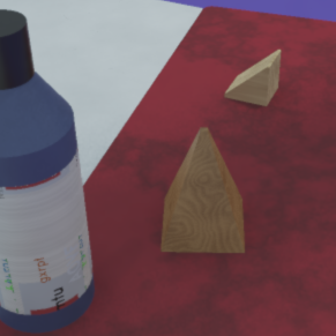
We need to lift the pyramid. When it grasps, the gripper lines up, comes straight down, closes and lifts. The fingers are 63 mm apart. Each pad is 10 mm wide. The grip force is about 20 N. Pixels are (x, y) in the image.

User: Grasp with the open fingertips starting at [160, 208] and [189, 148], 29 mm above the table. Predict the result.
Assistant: It slips out as the fingers close.
